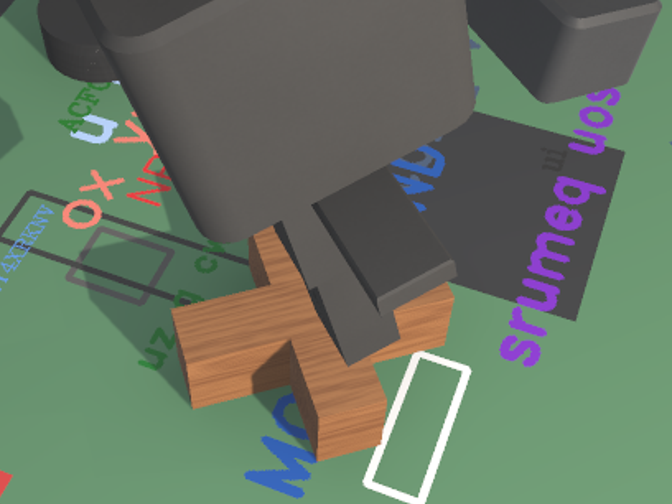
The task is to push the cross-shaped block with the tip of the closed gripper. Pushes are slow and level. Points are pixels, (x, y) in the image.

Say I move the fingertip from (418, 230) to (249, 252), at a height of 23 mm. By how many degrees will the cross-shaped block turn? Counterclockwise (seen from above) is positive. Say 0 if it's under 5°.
36

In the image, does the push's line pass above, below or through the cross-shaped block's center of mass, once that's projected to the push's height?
Above it

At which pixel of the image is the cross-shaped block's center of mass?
(311, 327)

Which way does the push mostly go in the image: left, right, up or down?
left
